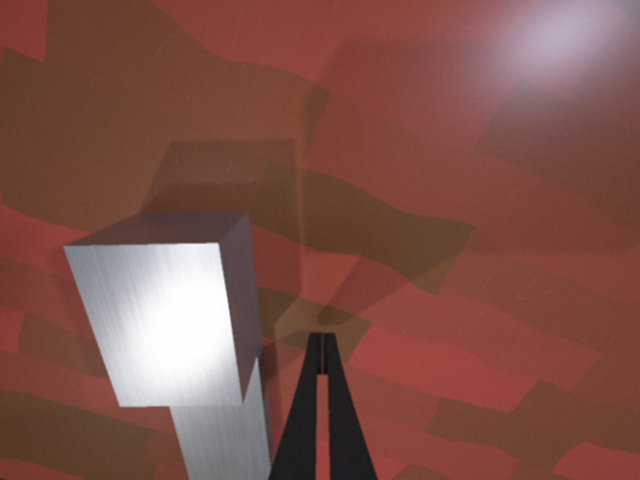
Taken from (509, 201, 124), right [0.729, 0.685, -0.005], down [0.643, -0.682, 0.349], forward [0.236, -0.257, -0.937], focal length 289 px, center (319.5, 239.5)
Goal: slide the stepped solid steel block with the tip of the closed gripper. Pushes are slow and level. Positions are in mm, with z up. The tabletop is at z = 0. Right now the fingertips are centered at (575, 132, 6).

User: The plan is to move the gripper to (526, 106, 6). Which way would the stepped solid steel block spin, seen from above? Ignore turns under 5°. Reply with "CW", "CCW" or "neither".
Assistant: CCW
